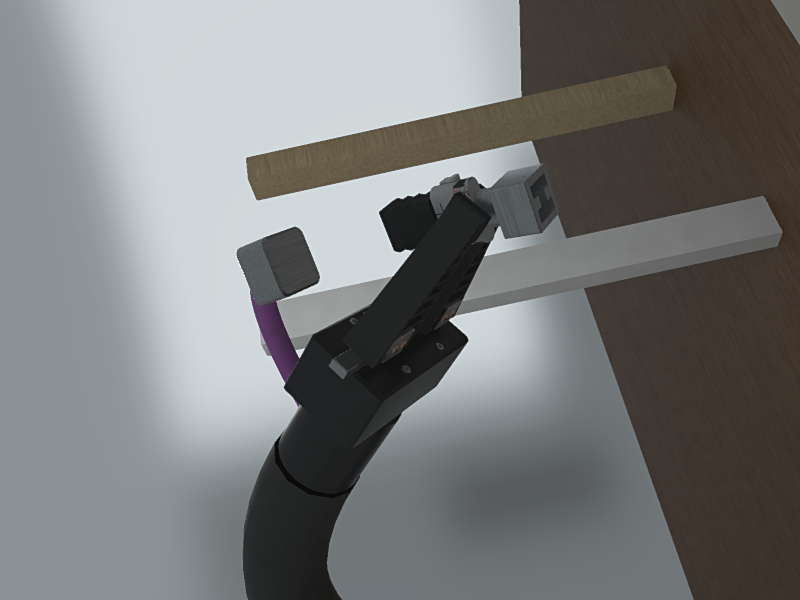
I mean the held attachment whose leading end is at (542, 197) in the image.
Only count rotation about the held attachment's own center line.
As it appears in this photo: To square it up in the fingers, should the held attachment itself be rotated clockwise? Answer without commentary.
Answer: Yes
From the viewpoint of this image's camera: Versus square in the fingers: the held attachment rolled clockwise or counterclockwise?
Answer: Counterclockwise
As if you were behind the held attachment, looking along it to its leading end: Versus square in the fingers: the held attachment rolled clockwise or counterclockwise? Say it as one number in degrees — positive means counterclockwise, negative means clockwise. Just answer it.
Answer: -11
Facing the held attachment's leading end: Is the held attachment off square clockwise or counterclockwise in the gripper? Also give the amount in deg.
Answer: 11° counterclockwise
